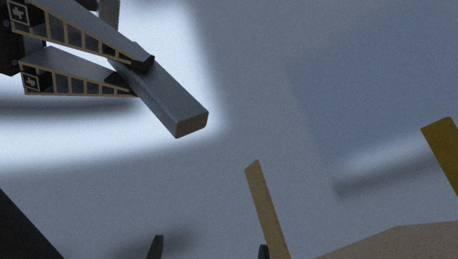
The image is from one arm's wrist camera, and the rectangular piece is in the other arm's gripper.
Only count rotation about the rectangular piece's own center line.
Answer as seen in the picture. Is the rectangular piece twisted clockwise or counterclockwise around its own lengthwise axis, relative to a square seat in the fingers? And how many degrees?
counterclockwise, 7°
